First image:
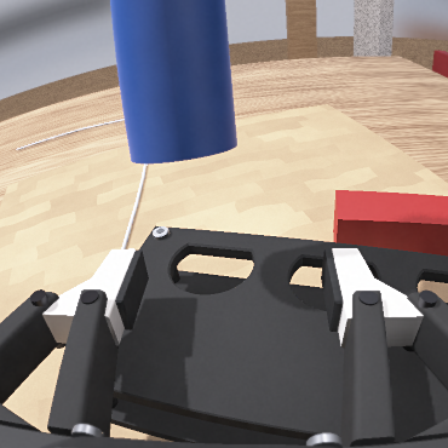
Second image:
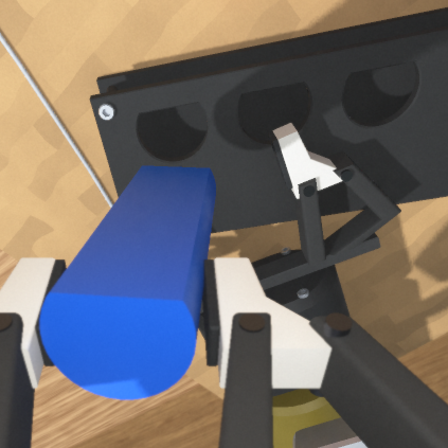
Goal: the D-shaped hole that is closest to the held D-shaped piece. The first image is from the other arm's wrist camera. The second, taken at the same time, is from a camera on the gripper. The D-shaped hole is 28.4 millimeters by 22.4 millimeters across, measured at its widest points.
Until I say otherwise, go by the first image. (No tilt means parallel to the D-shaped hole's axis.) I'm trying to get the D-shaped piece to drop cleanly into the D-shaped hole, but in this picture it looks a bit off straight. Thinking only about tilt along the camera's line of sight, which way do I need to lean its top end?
Toward the camera

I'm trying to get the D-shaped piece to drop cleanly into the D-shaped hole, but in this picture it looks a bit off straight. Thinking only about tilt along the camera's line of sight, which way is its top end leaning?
Away from the camera

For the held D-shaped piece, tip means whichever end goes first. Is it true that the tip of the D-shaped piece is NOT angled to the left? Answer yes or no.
no

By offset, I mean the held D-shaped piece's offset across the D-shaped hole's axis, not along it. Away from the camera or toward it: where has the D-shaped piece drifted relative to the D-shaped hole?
Toward it

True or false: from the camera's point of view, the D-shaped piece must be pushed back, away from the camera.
True

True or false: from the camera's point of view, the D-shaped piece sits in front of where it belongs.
True

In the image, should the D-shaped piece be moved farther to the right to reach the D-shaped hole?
Yes

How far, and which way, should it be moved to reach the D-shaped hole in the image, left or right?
2 mm right
